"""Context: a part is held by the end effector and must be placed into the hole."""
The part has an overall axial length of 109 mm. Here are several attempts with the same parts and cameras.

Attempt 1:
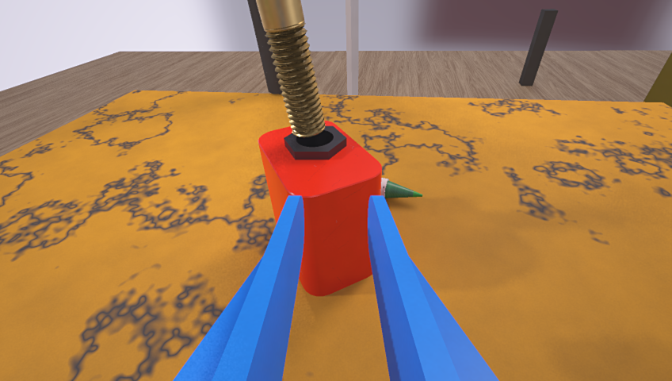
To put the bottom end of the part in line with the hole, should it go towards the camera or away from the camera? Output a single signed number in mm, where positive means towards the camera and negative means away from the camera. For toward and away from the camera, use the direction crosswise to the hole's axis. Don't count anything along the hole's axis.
5.1
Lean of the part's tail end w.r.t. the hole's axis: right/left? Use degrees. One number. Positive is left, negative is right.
7
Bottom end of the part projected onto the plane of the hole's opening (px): [309, 134]

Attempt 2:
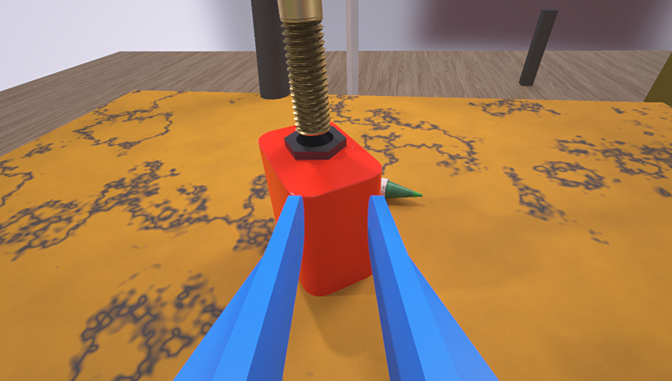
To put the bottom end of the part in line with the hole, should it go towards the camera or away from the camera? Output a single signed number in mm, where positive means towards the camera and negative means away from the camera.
0.2
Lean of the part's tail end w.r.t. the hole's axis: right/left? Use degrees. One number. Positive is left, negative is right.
1
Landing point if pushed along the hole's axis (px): [314, 137]

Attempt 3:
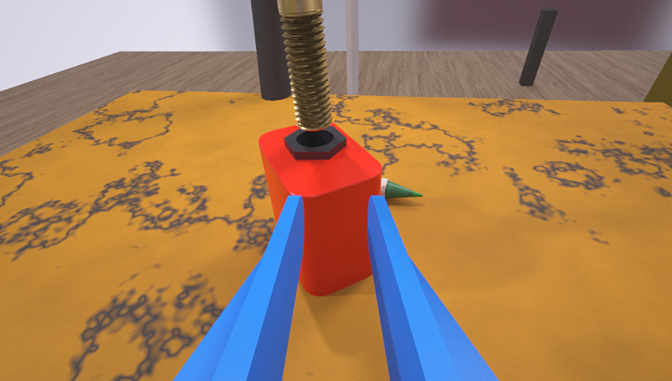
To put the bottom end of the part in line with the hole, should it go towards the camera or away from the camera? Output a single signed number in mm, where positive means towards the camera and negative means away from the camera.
0.3
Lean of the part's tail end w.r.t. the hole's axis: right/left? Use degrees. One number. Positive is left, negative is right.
1
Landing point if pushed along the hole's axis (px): [315, 137]

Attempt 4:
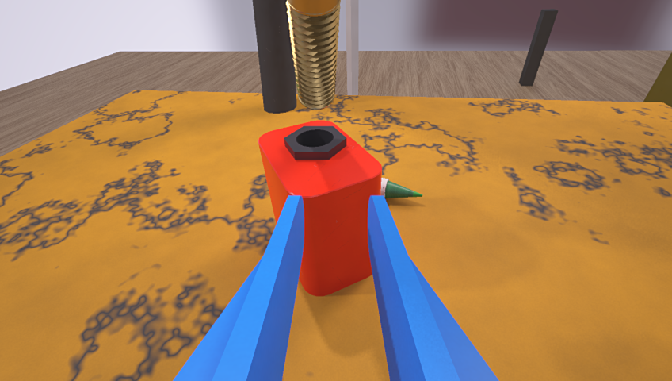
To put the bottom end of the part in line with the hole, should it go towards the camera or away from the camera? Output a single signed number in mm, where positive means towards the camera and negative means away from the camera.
1.1
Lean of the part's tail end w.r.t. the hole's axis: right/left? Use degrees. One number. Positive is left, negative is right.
-2
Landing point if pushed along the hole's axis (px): [319, 136]

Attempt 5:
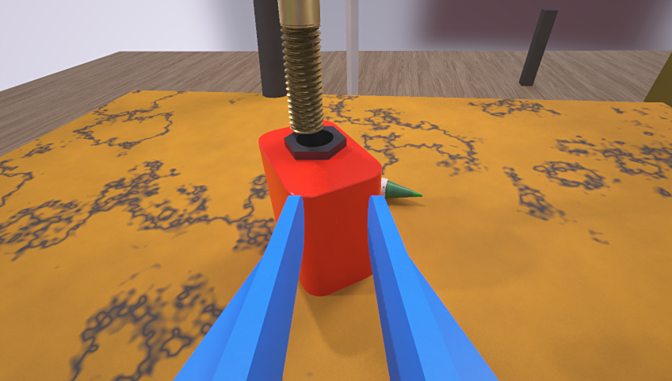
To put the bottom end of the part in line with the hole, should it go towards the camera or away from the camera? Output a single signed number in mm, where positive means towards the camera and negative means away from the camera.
9.8
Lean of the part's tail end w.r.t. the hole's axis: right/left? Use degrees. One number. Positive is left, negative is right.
-2
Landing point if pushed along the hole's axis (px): [307, 130]

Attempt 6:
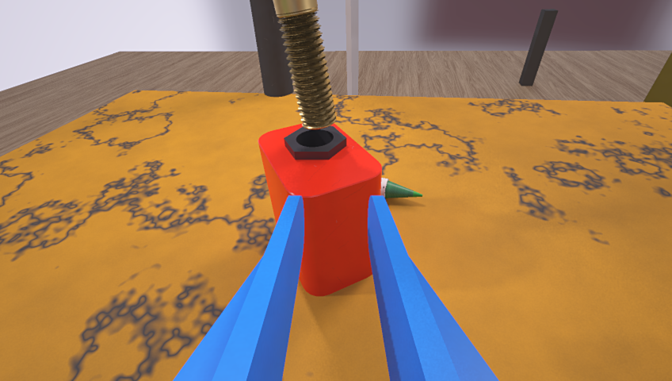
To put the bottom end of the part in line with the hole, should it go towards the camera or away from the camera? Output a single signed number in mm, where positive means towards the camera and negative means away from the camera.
2.0
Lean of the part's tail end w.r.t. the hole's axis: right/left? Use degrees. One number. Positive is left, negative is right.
6
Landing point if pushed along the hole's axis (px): [320, 135]

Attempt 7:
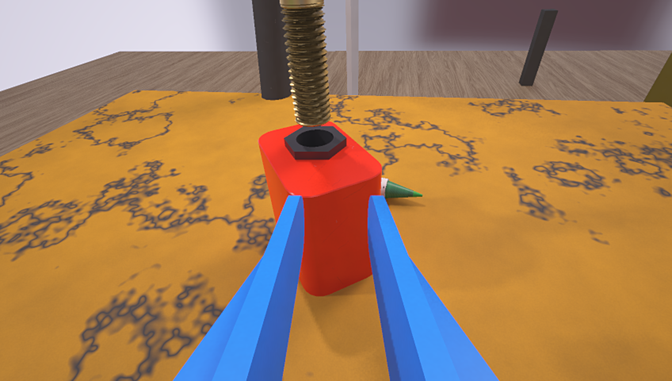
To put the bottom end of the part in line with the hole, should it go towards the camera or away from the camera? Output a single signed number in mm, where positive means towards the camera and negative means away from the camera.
0.0
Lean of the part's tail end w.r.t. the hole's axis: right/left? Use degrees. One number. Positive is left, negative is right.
0
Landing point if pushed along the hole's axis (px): [314, 137]
